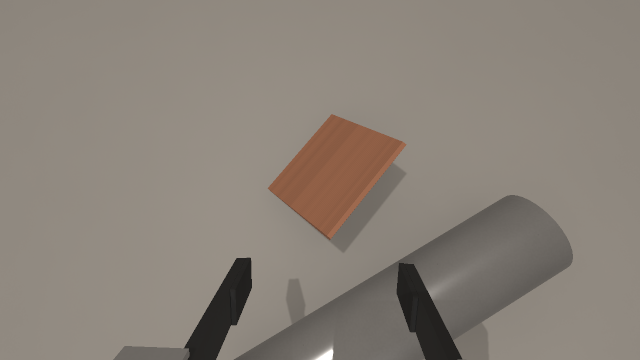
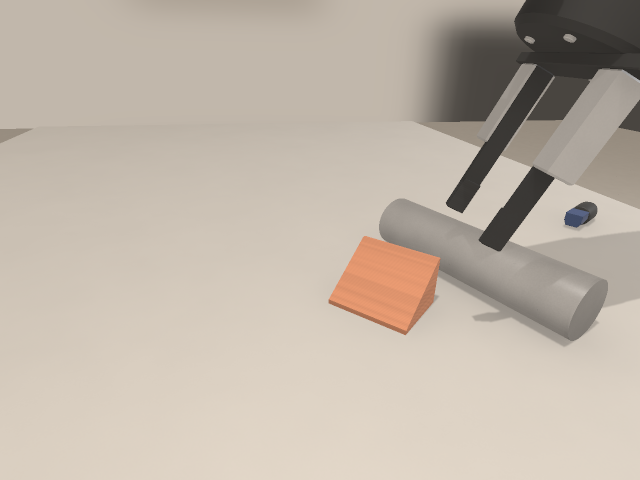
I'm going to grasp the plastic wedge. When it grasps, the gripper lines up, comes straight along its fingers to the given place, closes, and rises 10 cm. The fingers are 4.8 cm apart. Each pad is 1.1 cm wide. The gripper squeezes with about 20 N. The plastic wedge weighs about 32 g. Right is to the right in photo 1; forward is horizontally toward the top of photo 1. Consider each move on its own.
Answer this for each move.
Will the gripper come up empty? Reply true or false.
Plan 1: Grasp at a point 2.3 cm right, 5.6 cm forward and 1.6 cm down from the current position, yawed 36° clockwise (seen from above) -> true
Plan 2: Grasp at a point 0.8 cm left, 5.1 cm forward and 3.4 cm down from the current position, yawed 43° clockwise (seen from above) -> true
